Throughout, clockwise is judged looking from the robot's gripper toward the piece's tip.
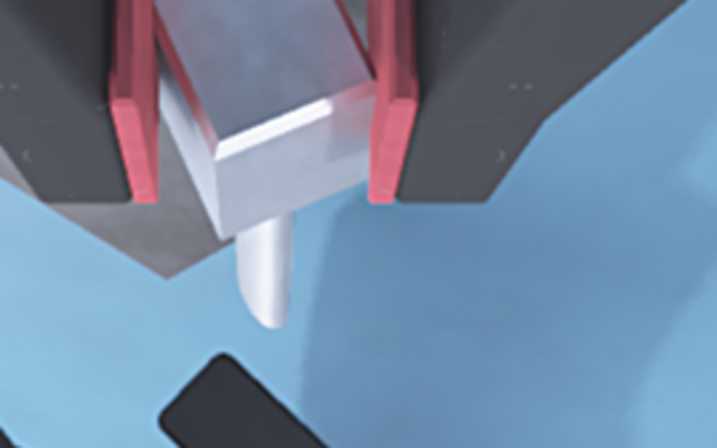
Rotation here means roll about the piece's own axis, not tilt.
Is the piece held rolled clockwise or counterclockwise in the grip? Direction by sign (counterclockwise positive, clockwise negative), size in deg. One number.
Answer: 24
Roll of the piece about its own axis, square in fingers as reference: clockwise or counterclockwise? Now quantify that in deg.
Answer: Counterclockwise, 24°
